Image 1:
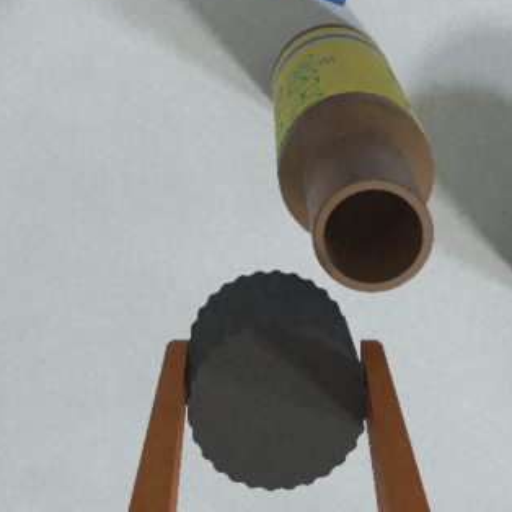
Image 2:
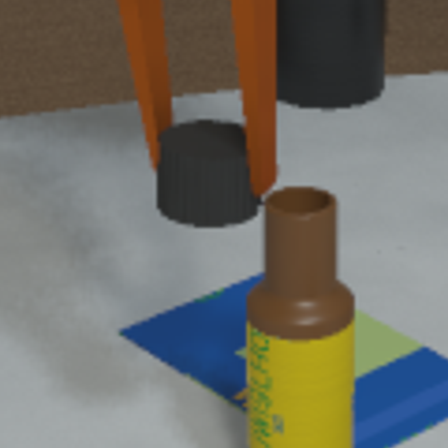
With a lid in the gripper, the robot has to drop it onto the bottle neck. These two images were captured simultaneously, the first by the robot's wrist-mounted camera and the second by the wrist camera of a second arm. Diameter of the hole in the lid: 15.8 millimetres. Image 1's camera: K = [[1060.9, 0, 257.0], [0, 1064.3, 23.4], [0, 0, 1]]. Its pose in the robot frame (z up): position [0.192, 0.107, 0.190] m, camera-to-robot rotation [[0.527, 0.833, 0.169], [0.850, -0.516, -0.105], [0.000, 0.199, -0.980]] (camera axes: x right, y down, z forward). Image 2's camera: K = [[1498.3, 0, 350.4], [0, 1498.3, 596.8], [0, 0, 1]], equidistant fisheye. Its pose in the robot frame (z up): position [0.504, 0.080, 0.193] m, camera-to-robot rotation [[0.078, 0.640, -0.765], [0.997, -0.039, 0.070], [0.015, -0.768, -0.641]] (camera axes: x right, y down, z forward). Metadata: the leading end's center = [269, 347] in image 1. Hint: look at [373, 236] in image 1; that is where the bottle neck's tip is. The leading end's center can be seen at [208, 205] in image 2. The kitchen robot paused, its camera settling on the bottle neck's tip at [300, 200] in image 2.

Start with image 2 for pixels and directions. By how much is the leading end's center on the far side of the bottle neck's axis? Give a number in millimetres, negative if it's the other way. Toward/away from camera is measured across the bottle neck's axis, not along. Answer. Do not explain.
-5.1
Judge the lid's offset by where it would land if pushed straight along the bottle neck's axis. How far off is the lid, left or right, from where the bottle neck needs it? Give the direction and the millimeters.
17.3 mm left
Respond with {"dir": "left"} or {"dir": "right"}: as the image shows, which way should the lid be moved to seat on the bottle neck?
{"dir": "right"}
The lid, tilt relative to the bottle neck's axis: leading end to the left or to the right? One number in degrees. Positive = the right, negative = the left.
-4
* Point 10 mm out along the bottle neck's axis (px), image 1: [383, 273]
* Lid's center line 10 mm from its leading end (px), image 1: [275, 390]
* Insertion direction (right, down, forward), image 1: [0.00, -0.20, 0.98]
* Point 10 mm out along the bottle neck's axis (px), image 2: [299, 152]
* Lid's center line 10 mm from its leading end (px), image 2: [210, 157]
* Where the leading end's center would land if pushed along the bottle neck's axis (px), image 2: [208, 214]
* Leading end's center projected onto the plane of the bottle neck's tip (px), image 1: [269, 340]
